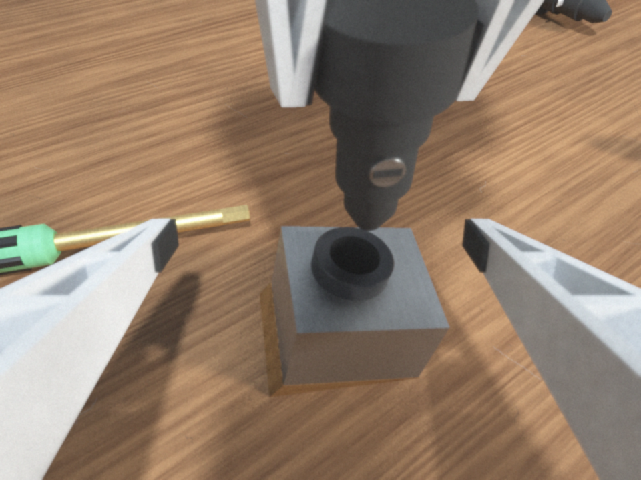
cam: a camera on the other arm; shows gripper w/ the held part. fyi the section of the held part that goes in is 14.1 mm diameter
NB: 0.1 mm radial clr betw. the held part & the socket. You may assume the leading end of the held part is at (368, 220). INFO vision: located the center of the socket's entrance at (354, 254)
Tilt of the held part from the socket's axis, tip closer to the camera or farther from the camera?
farther

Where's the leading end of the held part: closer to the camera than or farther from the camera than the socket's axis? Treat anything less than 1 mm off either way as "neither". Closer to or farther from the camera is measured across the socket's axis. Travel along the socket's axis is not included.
farther

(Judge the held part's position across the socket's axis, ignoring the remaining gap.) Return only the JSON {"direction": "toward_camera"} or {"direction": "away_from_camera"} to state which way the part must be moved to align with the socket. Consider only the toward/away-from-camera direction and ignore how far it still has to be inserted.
{"direction": "toward_camera"}

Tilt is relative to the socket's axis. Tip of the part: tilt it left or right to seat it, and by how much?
Left by 8°

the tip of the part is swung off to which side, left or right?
right
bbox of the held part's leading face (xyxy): [354, 211, 381, 230]
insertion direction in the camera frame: [-0.18, 0.69, 0.70]
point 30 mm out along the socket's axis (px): (383, 168)
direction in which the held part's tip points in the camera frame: [-0.01, 0.65, 0.76]
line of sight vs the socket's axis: 45°
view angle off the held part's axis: 43°
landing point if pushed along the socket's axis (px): (361, 240)
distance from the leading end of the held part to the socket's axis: 6.2 mm
